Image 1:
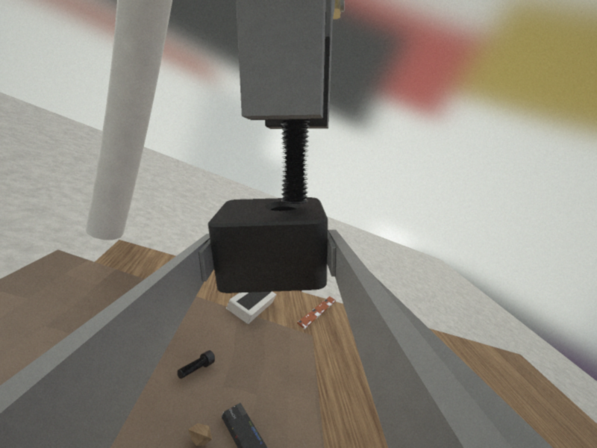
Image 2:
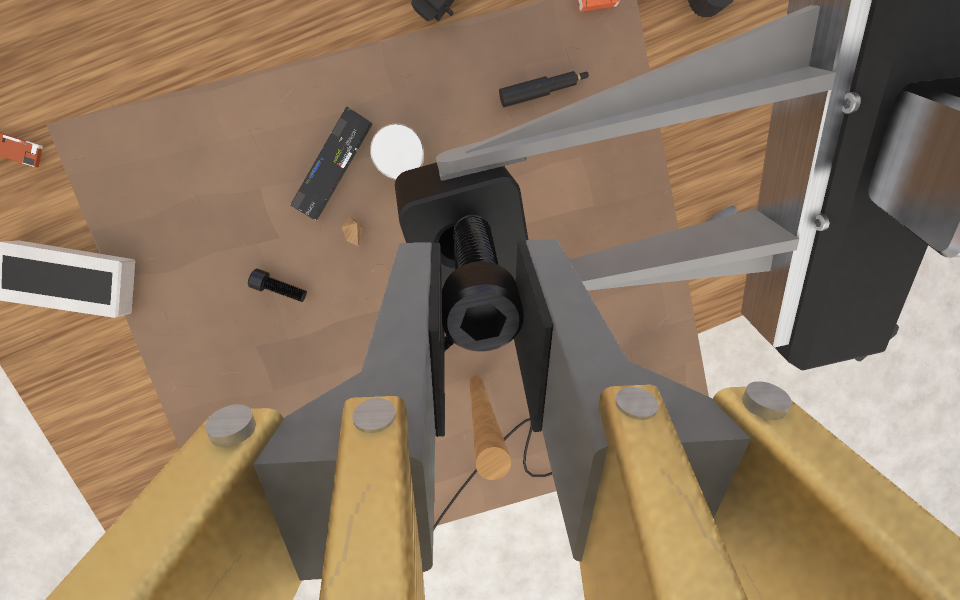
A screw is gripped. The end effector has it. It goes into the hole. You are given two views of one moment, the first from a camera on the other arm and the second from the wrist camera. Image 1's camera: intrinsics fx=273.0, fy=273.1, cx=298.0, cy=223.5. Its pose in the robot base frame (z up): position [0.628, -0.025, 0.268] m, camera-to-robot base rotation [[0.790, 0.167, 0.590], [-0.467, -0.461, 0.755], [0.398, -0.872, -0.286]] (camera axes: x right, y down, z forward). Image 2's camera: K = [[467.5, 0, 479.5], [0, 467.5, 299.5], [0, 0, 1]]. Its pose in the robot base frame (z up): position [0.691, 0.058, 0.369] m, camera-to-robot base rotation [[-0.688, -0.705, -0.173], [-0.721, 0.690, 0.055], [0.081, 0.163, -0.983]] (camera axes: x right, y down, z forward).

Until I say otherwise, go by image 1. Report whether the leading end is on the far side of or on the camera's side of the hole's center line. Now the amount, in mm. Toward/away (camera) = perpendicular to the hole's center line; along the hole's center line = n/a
camera's side, 4 mm

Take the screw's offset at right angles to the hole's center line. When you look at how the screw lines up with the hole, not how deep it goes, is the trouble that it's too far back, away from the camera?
No

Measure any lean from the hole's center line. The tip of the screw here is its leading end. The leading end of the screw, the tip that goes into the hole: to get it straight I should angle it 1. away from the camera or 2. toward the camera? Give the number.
1

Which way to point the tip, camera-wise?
Away from the camera.

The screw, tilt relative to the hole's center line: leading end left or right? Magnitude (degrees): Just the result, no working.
left, 2°

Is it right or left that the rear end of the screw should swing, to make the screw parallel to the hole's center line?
left

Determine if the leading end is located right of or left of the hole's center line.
right

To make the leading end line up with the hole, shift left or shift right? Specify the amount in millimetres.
left, 4 mm
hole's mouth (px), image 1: (283, 205)
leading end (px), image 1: (294, 201)
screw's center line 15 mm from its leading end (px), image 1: (294, 159)
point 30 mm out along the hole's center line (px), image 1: (279, 121)
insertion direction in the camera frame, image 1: [0.02, 0.94, 0.34]
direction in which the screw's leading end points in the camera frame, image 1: [-0.01, 0.98, 0.22]
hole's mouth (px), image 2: (458, 245)
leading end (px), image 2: (472, 231)
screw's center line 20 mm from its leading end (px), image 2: (476, 269)
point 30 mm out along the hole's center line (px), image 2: (480, 308)
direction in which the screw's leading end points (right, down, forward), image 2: [-0.07, -0.54, 0.84]
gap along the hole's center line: 2 mm
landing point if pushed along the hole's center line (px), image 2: (470, 227)
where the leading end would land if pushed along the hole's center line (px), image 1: (294, 208)

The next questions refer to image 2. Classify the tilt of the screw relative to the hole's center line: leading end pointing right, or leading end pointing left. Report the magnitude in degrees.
right, 7°

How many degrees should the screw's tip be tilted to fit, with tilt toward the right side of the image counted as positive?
-7°
